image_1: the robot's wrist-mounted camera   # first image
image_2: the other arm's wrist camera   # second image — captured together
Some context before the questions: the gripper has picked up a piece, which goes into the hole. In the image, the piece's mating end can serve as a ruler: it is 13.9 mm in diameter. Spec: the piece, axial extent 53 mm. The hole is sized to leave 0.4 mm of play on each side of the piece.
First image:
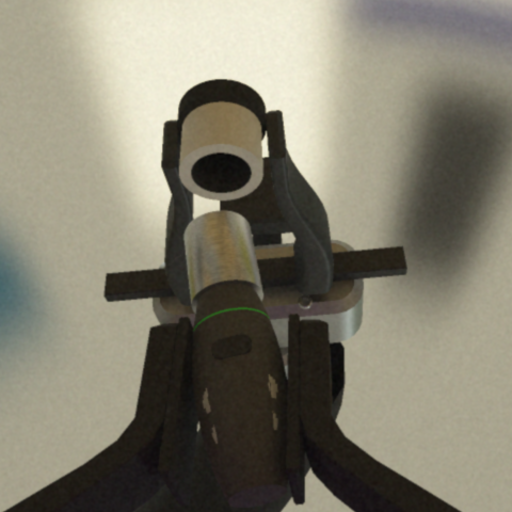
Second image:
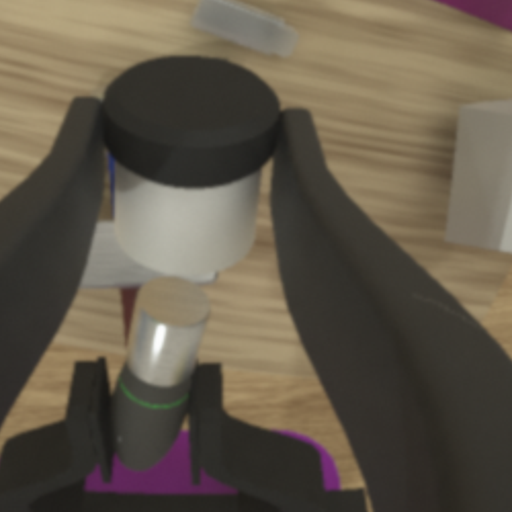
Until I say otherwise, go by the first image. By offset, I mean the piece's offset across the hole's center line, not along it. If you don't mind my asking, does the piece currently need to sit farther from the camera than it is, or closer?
farther
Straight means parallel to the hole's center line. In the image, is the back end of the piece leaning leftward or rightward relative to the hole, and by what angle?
Rightward, 8°
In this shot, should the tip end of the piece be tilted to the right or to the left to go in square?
It should be tilted to the right.
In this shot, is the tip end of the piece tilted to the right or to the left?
It's tilted to the left.
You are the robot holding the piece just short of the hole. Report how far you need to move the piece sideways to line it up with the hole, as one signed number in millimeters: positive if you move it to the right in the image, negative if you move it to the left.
+1 mm
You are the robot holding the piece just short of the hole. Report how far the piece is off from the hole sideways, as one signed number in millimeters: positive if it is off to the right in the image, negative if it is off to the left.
-1 mm
